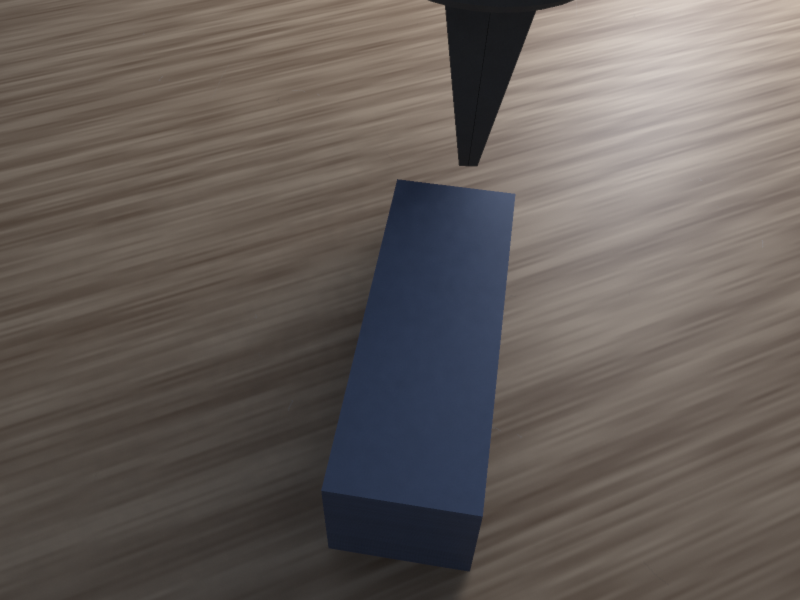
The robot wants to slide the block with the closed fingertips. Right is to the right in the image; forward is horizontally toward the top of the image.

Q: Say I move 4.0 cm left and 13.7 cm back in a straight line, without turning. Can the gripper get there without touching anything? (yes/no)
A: no
